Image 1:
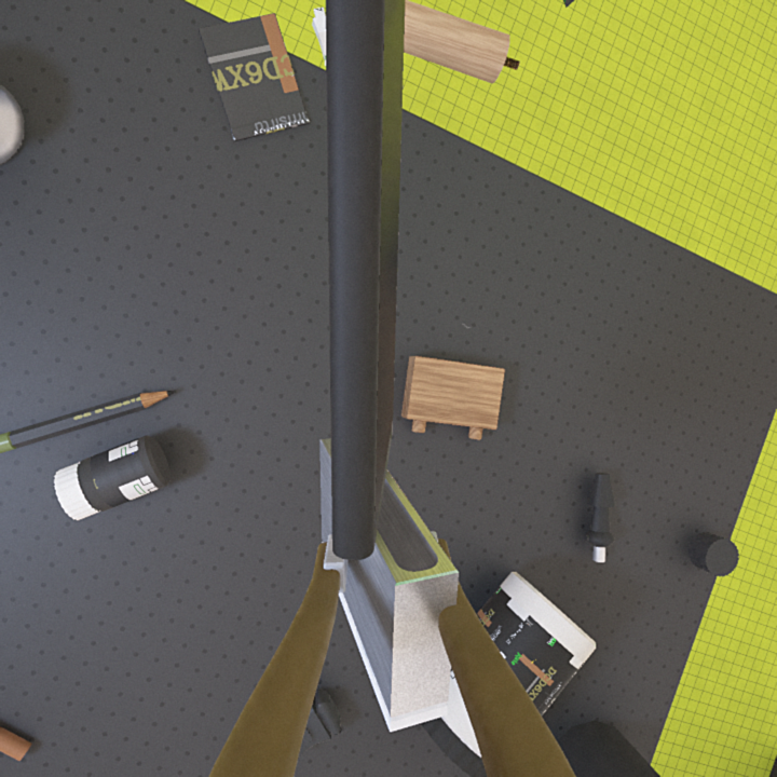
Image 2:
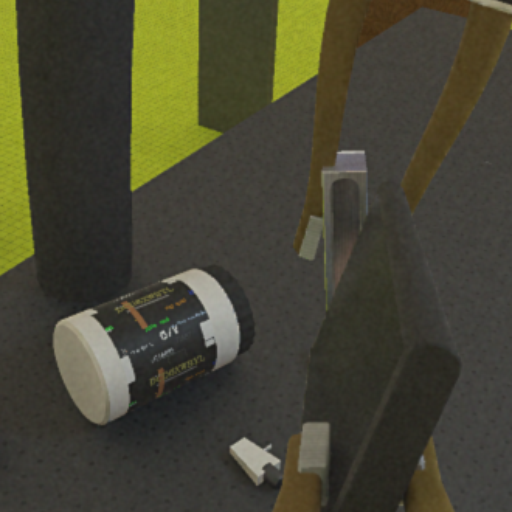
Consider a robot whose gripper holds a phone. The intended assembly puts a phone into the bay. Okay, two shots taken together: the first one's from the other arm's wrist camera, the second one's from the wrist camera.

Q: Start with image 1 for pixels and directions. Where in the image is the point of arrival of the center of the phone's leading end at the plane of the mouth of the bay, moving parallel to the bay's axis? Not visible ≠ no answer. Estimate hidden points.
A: (367, 498)

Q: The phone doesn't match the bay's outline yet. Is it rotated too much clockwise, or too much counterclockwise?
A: It's rotated too much clockwise.

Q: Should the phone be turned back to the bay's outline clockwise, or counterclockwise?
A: counterclockwise

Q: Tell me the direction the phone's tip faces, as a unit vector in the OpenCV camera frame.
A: [-0.02, 0.94, 0.35]

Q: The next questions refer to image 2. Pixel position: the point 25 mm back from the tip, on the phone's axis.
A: (356, 300)

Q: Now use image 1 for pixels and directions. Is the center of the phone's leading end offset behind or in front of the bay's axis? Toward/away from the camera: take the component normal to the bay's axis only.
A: in front

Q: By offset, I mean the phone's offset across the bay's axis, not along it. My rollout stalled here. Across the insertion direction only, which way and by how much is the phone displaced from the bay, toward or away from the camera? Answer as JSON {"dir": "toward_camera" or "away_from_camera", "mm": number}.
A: {"dir": "toward_camera", "mm": 3.4}

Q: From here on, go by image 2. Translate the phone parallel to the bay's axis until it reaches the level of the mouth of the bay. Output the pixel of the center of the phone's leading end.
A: (355, 270)

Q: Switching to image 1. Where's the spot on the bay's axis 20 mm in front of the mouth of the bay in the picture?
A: (376, 425)

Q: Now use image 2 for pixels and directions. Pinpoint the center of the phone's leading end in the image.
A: (355, 275)

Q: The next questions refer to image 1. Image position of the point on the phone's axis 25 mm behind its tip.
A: (369, 391)

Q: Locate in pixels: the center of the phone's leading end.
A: (368, 479)

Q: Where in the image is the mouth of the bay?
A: (375, 492)

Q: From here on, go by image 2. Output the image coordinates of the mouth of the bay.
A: (346, 278)

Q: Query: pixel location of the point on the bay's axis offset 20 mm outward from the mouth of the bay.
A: (346, 297)

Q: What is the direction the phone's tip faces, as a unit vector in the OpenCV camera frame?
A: [-0.01, -0.23, 0.97]

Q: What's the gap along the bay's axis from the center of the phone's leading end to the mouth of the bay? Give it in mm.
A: 5.7 mm

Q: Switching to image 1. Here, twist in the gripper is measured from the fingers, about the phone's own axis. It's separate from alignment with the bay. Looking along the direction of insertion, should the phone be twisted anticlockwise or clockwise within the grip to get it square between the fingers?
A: anticlockwise

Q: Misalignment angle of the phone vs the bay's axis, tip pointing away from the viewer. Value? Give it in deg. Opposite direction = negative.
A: 0
